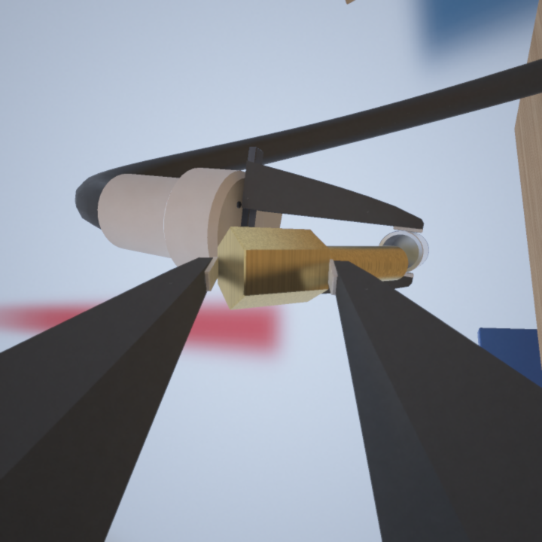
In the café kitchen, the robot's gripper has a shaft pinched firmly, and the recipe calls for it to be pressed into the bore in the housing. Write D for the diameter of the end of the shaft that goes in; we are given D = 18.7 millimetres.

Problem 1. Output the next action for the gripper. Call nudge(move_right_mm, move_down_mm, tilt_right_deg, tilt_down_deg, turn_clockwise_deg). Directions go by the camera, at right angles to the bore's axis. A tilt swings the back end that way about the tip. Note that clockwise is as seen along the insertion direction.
nudge(-0.7, -5.1, 29, 1, 0)
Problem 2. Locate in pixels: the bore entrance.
[399, 252]
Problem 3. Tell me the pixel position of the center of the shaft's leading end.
[393, 263]
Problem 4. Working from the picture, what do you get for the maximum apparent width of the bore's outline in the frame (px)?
38
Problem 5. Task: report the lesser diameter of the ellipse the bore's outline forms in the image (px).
35
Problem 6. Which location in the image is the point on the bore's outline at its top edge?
[400, 234]
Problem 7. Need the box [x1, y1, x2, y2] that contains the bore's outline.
[381, 234, 418, 269]
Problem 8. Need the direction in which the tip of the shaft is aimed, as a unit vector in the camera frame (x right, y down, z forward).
[0.87, -0.04, 0.48]
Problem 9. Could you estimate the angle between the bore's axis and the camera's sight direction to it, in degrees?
10
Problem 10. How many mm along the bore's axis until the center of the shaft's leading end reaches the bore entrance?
Can't tell exactly from nearly end-on: about 6 to 28 mm. A side view would help.
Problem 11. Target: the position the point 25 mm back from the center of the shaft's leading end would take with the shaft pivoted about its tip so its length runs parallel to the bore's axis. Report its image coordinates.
[383, 266]
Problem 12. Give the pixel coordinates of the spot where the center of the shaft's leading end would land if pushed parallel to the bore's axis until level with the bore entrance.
[400, 260]
